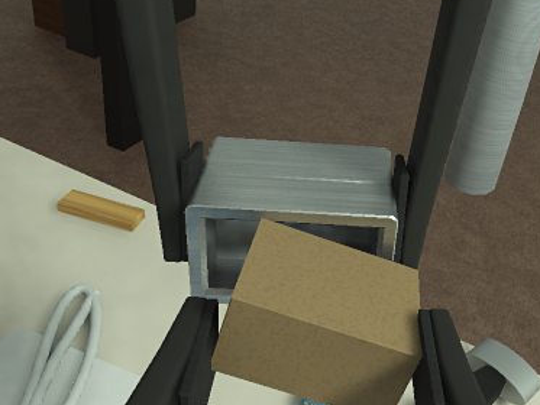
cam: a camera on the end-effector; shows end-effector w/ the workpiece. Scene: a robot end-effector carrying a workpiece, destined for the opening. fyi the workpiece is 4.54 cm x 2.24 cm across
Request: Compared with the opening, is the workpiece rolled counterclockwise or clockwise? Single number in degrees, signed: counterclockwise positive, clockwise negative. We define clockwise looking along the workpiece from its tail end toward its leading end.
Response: -15
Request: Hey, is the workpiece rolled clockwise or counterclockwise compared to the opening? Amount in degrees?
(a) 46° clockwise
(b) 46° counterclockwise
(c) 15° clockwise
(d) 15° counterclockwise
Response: c
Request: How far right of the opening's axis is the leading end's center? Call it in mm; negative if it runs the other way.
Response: +10.7
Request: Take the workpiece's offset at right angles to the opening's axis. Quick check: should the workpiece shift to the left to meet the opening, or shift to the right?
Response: It should shift to the left.
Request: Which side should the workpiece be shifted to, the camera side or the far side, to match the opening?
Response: The camera side, 1.6 mm.
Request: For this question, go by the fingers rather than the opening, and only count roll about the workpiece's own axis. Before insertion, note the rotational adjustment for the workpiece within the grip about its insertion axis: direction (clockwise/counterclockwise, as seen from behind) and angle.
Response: Counterclockwise, 15°
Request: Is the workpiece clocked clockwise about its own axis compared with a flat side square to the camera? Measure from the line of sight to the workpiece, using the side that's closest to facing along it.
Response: yes
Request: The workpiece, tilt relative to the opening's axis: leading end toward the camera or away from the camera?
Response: away
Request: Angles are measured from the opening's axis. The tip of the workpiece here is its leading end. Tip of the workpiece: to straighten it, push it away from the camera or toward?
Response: Toward
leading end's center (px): [328, 275]
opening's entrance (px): [291, 261]
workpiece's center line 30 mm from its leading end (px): [316, 347]
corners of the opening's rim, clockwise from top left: [203, 221], [379, 231], [371, 299], [207, 291]
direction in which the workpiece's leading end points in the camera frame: [0.04, -0.43, 0.90]
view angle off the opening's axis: 39°
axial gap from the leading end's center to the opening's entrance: 2.7 mm
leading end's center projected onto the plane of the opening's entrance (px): [328, 269]
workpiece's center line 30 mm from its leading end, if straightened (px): [324, 355]
